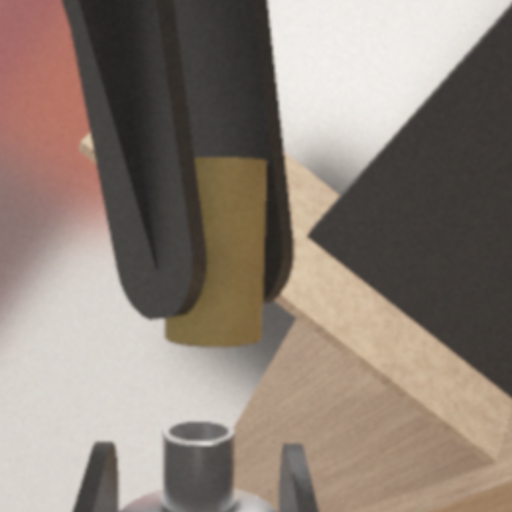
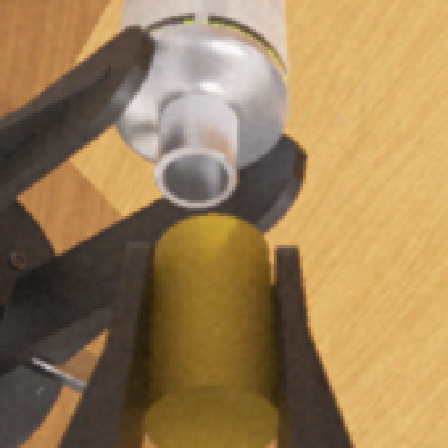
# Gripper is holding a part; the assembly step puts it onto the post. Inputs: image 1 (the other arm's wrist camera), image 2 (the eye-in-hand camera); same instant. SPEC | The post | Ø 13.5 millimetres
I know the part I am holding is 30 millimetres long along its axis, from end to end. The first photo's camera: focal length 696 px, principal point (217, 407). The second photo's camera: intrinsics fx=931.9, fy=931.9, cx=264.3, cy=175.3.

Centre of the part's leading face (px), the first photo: (212, 338)
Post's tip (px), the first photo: (198, 430)
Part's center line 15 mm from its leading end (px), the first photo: (213, 252)
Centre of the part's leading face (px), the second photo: (212, 255)
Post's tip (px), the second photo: (195, 179)
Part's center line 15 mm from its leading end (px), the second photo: (212, 333)
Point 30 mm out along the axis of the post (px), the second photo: (187, 325)
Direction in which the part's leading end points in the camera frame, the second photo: [-0.04, -0.66, 0.75]
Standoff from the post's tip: 1.67 cm
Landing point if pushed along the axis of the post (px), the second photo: (215, 179)
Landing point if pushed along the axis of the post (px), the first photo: (212, 427)
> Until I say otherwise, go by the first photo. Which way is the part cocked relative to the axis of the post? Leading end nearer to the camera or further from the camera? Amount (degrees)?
2 deg nearer
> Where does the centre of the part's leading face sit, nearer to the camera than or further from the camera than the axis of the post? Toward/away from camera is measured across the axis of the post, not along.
Further
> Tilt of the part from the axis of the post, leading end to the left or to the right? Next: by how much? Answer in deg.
0 deg
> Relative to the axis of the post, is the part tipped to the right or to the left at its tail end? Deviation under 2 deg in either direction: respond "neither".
neither
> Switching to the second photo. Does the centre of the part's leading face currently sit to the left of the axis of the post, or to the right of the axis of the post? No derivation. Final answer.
Right
